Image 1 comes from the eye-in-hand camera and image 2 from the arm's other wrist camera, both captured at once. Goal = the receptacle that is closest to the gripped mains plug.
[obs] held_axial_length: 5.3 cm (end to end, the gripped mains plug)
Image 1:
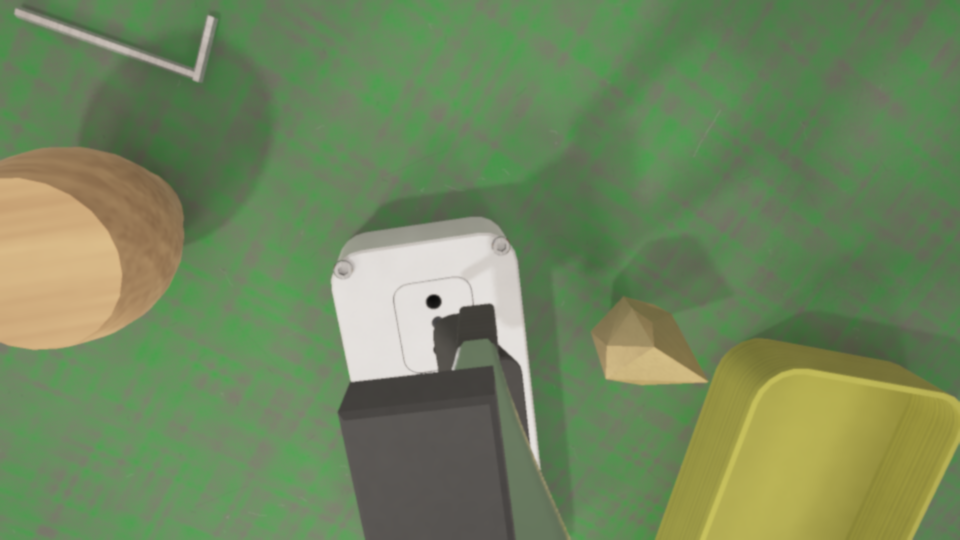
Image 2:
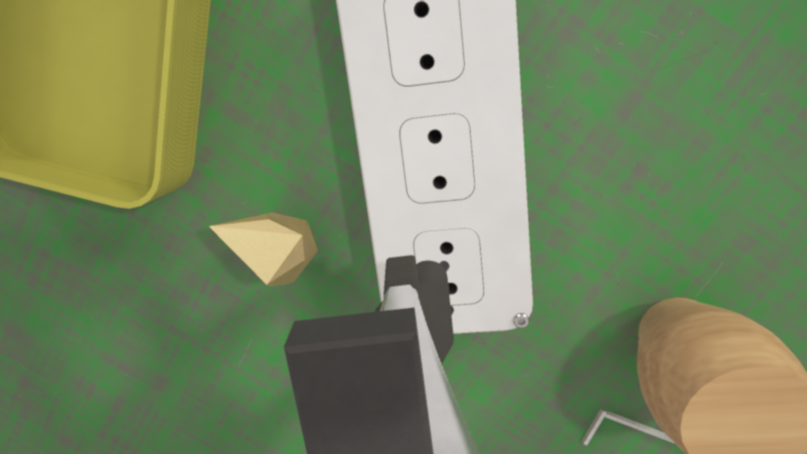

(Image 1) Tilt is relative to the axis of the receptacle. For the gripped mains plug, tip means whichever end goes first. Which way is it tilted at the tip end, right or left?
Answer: left
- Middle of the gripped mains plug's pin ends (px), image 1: [441, 347]
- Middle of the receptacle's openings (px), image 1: [437, 325]
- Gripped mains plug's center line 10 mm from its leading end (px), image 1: [450, 358]
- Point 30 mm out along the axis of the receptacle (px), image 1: [442, 360]
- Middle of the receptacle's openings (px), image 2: [448, 268]
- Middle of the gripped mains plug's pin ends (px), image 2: [447, 287]
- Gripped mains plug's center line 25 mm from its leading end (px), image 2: [427, 315]
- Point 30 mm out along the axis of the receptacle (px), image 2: [447, 298]
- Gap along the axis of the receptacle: 0.020 m
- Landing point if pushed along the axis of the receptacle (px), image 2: [448, 268]
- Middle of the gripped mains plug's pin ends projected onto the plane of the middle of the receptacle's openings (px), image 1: [438, 325]
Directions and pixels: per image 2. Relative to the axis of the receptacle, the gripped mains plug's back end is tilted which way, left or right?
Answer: Left
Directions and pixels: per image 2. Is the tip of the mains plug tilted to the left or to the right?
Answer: The tip is tilted to the right.
